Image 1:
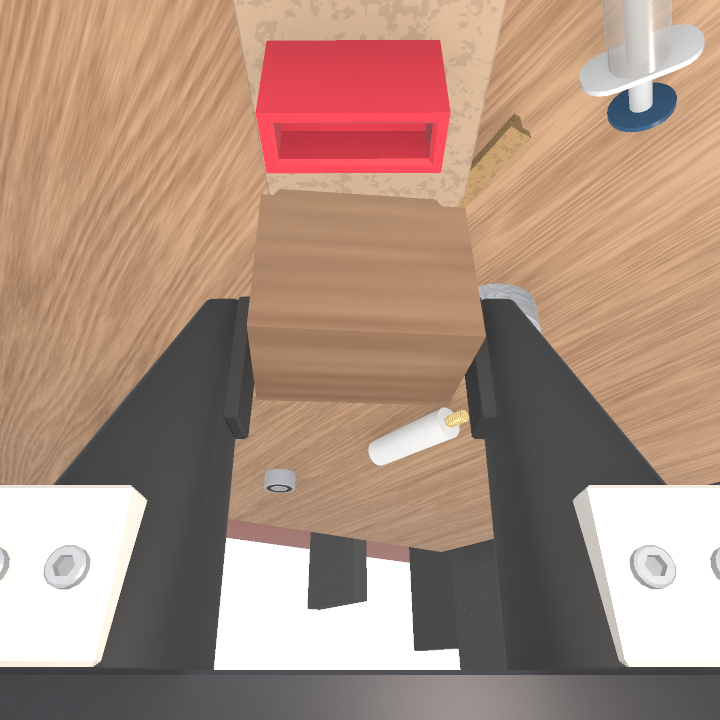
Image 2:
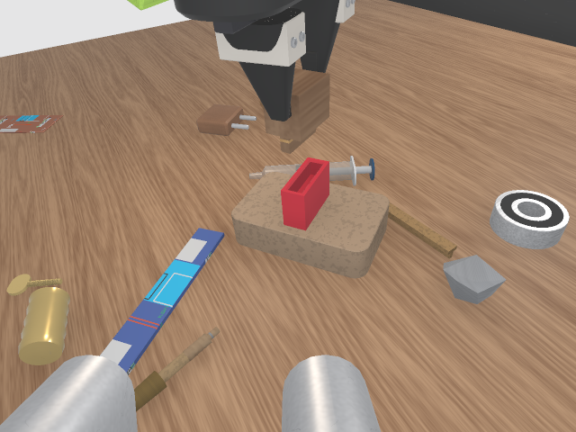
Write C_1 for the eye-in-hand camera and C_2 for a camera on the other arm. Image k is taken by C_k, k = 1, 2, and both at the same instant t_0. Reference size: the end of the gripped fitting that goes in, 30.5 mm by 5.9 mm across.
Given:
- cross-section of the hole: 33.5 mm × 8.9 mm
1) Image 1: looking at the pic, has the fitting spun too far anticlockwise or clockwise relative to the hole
clockwise
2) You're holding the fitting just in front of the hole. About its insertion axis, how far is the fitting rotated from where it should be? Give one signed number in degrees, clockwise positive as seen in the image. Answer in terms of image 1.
+6°
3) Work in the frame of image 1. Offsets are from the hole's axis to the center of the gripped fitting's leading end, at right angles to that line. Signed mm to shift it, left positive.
0.8 mm
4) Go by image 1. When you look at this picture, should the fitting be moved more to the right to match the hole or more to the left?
left
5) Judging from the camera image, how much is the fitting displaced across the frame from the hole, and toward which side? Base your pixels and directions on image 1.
0.8 mm toward the right
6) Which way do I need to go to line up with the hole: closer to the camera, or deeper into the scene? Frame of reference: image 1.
Deeper into the scene.
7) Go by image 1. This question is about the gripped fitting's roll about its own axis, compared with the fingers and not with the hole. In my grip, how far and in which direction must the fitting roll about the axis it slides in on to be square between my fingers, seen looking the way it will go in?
6° counterclockwise
